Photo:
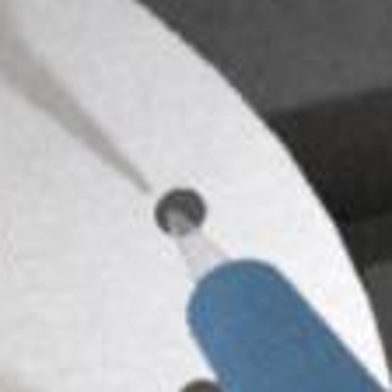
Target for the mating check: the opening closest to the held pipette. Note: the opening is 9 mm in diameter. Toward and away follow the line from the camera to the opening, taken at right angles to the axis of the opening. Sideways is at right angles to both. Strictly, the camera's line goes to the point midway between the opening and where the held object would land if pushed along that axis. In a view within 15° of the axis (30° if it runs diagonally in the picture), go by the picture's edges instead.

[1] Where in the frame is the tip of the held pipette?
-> (170, 213)
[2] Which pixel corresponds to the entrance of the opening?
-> (180, 212)
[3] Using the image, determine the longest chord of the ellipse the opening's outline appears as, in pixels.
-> 55
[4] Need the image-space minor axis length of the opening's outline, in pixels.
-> 50
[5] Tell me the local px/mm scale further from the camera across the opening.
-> 5.7
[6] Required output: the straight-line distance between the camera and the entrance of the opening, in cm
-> 19.5 cm
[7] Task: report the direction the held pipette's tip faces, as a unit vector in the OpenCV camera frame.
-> [-0.06, -0.38, 0.92]
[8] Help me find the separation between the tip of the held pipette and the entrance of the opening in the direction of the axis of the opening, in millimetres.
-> 4
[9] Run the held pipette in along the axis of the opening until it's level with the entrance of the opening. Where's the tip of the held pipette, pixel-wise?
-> (166, 206)
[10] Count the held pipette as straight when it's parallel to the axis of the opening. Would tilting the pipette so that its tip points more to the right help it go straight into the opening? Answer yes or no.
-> yes
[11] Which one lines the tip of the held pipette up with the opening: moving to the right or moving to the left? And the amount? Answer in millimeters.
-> 2 mm right
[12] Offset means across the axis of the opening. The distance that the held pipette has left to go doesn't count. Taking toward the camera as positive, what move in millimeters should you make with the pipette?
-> -2 mm
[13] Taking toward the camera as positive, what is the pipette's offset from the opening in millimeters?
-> 2 mm
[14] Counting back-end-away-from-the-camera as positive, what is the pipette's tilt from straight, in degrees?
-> 3 degrees
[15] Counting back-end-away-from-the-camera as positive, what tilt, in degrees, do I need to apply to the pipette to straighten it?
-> -3 degrees
